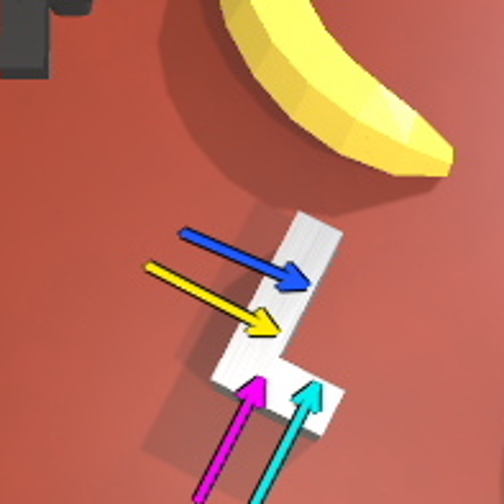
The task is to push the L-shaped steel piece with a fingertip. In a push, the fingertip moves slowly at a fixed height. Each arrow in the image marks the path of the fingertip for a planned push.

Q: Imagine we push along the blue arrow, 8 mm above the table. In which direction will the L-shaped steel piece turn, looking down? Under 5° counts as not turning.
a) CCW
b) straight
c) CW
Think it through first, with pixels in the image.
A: The push goes from (183, 233) to (303, 284).
In the image, it goes mostly right.
The center of mass is at (281, 338).
The push's line passes above the center of mass.
Pushing right, above the center of mass, turns it clockwise.
Answer: c
